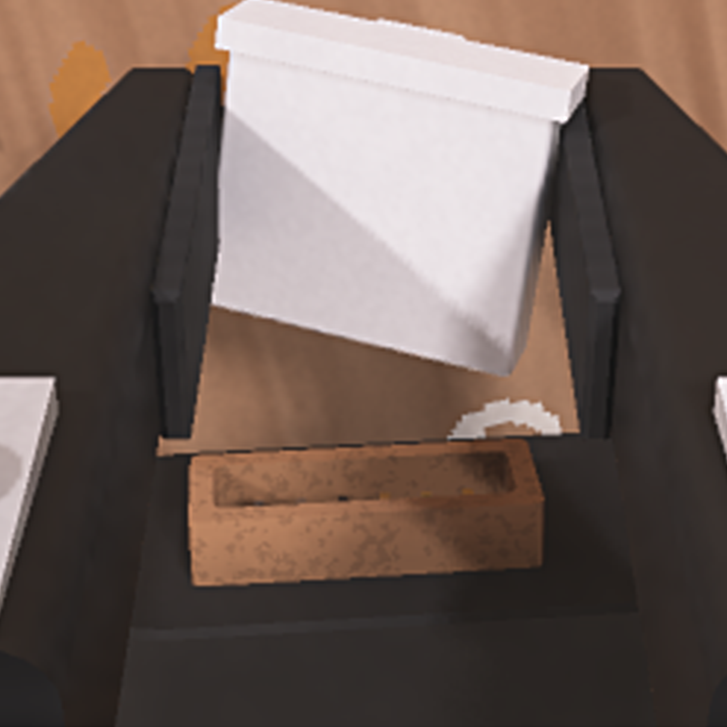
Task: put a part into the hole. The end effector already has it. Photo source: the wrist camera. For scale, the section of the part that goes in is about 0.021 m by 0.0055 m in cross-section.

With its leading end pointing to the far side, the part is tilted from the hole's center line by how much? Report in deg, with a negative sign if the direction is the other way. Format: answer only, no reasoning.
-0.6

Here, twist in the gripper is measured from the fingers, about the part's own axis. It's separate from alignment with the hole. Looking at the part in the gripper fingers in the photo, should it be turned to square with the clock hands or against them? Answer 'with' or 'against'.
against

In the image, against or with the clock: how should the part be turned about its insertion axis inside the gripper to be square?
against the clock

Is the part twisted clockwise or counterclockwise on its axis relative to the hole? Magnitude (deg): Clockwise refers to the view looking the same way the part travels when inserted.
clockwise, 20.8°

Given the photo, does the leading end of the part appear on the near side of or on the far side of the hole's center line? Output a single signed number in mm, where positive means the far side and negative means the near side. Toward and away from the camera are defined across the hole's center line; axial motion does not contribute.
-4.9

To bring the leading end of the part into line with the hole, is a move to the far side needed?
yes

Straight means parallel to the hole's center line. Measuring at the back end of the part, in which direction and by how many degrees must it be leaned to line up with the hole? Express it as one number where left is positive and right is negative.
+8.4°

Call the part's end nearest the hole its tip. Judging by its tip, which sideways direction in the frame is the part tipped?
Left

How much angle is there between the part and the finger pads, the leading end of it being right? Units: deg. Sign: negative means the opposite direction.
-7.4
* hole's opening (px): [363, 478]
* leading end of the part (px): [364, 326]
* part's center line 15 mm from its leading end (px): [394, 112]
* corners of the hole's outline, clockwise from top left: [213, 466], [506, 450], [517, 492], [213, 508]
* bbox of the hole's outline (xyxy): [213, 450, 517, 508]
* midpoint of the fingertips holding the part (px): [385, 128]
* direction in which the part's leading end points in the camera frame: [-0.13, 0.93, 0.35]

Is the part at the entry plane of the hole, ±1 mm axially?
no
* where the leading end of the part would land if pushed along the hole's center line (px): [368, 515]
